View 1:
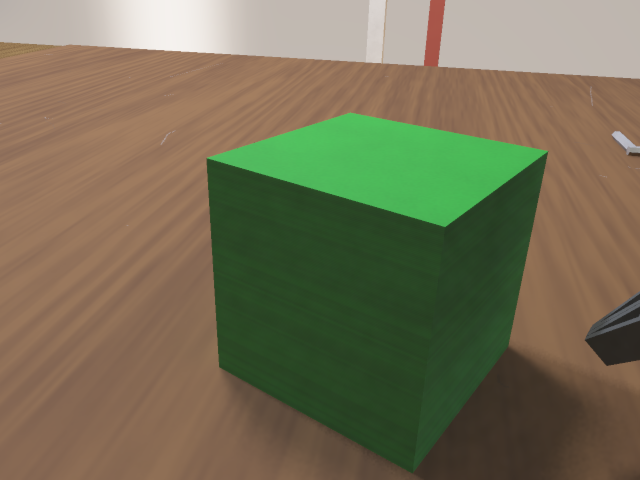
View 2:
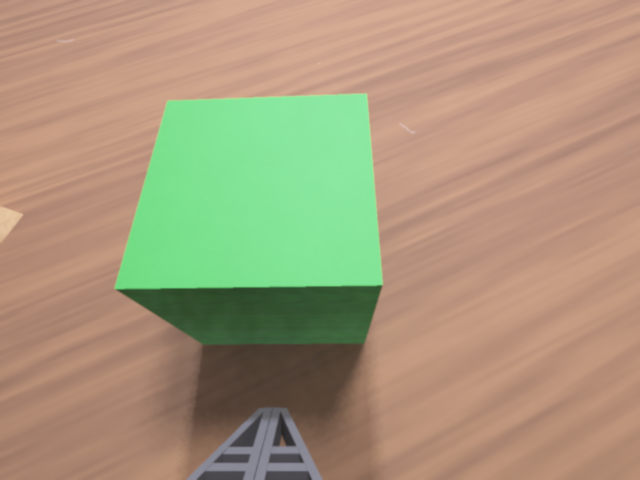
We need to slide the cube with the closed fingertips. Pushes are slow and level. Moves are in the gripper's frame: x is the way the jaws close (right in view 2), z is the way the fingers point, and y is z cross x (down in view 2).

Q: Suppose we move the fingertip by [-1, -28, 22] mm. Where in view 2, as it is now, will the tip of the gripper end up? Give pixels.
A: [275, 294]

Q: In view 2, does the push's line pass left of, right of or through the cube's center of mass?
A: Through it

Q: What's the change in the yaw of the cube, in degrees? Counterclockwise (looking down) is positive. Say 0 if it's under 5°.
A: 0

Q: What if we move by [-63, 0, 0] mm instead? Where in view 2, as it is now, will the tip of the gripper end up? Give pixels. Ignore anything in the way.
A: [49, 420]
